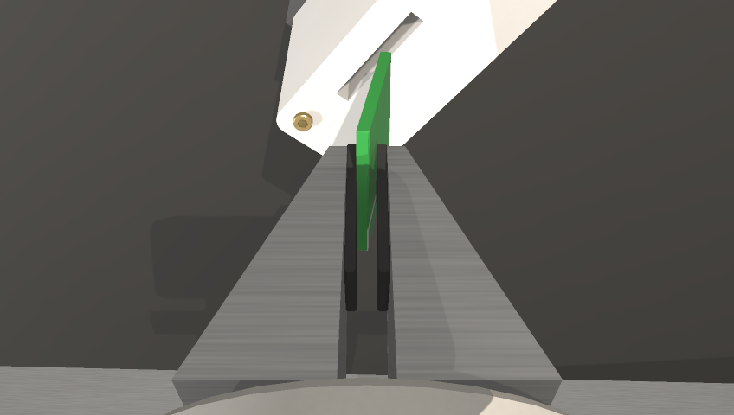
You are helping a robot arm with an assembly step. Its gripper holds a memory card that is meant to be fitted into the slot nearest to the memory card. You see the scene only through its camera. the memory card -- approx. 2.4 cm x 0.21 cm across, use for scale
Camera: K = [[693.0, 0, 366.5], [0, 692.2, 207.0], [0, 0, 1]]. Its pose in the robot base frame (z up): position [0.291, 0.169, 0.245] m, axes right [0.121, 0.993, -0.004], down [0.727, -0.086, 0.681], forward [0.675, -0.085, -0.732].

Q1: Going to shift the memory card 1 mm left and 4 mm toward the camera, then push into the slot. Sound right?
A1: Not yet. Tilt the memory card's rear end 7 degrees right and 8 degrees away from the camera, pivoting on its leading end. Roll it 39 degrees clockwise, as seen from its rear end. Then make that move, and slide it straight in.
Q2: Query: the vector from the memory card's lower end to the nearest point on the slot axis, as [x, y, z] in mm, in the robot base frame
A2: [-3.8, -0.8, 0.0]
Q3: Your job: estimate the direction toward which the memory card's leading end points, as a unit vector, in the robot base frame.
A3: [0.15, 0.12, -0.98]
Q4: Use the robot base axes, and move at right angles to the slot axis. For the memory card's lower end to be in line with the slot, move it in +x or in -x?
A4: -x
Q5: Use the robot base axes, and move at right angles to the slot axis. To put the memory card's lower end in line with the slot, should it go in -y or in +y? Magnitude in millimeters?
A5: -y, 1 mm
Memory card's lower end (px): [384, 107]
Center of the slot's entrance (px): [378, 58]
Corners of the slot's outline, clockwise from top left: [411, 11], [423, 21], [347, 101], [336, 93]
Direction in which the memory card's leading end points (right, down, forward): [0.14, -0.57, 0.81]
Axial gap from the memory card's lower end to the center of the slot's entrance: 13 mm
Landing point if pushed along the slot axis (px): [383, 73]
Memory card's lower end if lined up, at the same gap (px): [378, 91]
